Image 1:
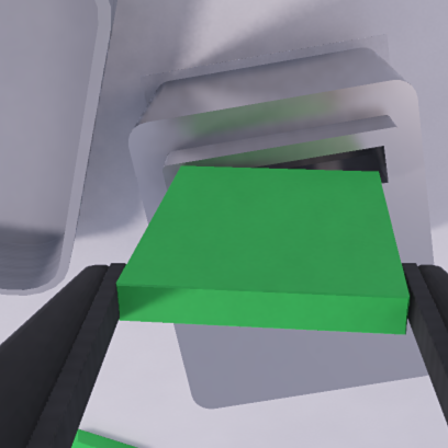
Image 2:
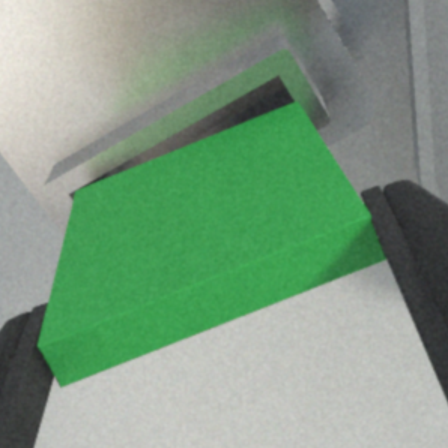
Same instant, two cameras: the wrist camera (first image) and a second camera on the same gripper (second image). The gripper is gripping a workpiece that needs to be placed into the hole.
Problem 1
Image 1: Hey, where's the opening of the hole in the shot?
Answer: [285, 181]
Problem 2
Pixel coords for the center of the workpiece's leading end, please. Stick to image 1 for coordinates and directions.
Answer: [278, 182]
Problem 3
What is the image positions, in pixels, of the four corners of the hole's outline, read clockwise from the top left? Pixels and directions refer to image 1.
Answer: [181, 179], [384, 145], [388, 182], [190, 215]
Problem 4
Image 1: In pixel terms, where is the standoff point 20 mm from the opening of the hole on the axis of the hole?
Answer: [292, 230]
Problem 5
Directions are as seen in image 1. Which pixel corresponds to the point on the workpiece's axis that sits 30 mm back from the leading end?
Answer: [265, 269]
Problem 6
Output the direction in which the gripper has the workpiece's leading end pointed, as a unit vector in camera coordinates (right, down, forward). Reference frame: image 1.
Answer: [0.08, -0.32, 0.94]
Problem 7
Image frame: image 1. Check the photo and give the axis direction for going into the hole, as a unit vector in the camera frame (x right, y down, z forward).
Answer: [-0.02, -0.30, 0.95]
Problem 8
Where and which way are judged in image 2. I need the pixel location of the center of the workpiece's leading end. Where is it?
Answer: [192, 161]
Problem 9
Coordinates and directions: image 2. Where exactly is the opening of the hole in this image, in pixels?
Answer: [183, 155]
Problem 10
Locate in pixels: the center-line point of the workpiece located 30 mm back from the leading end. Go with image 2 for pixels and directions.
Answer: [206, 258]
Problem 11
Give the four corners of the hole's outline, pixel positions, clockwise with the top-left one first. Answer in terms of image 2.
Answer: [68, 194], [278, 75], [303, 115], [95, 230]
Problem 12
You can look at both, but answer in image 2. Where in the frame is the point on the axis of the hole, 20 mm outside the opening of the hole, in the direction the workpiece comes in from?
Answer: [175, 219]
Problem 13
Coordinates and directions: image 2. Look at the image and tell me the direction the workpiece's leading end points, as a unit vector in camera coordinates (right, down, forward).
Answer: [-0.07, -0.27, 0.96]
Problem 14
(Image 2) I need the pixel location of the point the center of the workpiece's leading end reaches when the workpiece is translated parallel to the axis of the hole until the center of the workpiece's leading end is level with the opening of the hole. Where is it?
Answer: [193, 156]
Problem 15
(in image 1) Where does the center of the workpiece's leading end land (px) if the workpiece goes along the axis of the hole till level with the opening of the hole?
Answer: [278, 178]
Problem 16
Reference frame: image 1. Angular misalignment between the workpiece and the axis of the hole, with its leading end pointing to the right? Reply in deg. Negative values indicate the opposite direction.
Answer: 5.9
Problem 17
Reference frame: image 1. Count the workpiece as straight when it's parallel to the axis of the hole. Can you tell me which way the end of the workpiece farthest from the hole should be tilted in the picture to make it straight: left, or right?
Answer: Right
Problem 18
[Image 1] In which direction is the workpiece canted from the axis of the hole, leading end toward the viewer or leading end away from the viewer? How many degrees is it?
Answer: Toward, 0.4°
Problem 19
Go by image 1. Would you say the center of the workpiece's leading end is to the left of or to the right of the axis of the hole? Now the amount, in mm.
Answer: Left, 1.3 mm
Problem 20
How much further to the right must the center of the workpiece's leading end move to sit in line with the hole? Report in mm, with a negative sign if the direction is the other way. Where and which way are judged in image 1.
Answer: 1.3
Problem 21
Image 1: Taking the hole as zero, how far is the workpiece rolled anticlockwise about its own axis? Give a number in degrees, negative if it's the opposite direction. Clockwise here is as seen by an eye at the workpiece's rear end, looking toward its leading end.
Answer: -9.7
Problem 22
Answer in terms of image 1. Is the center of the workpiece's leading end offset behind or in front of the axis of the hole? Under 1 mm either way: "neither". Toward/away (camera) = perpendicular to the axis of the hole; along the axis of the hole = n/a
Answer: neither
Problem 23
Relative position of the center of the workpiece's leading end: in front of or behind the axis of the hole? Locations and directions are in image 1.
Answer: In front
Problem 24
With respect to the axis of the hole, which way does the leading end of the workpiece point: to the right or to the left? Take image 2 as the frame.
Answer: Left
